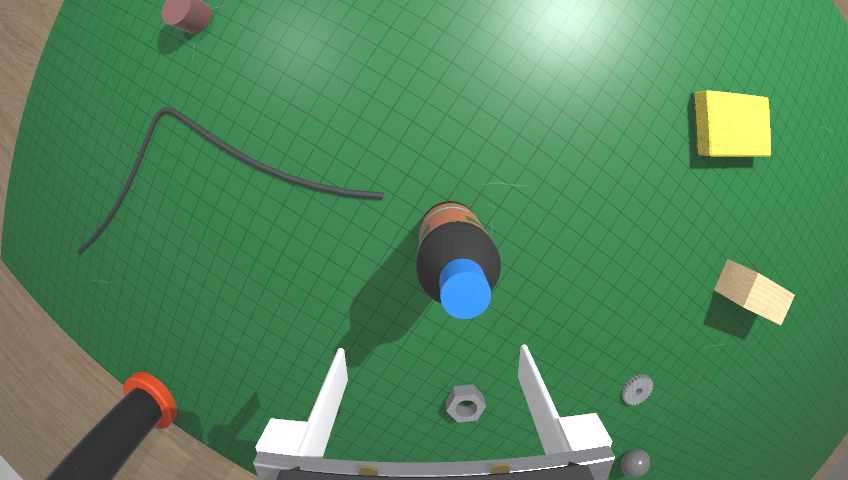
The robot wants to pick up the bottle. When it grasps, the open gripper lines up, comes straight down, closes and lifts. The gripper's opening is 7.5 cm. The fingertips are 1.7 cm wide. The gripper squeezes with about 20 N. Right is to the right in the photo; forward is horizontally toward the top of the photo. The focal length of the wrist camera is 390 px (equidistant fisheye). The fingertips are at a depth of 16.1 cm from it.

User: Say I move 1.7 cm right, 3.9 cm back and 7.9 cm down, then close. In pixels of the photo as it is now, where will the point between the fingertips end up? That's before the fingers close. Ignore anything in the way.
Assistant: (457, 351)

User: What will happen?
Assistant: The fingers miss it, and close on air.
